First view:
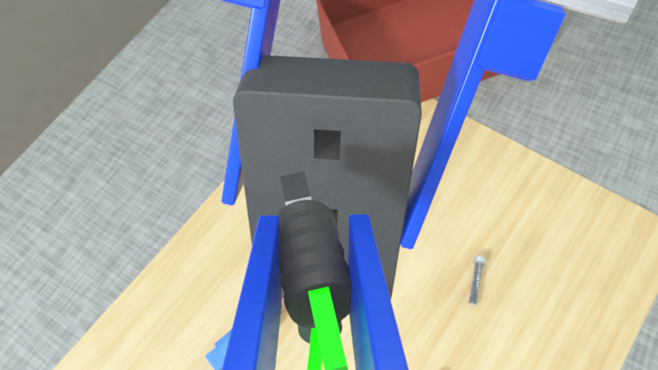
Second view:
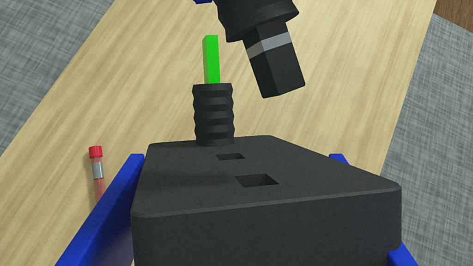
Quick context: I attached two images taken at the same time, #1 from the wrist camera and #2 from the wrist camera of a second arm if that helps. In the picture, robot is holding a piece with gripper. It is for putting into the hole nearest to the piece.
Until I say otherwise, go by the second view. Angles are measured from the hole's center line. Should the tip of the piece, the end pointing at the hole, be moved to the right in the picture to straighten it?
No
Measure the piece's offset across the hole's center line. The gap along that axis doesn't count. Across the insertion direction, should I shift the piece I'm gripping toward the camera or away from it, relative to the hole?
I should shift it toward the camera.
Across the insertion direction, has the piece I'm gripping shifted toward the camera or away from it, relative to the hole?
It has shifted away from the camera.
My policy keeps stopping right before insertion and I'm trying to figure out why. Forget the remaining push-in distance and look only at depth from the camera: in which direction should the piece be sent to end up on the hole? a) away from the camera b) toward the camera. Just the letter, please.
b
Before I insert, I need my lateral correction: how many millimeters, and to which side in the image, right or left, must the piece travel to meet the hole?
5.3 mm, left
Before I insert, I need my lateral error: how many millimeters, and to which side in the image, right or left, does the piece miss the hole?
5.3 mm, right
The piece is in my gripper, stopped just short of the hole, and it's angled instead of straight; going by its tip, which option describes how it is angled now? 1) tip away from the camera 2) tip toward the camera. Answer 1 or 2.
1
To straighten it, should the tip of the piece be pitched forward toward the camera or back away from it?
The tip should be pitched forward toward the camera.
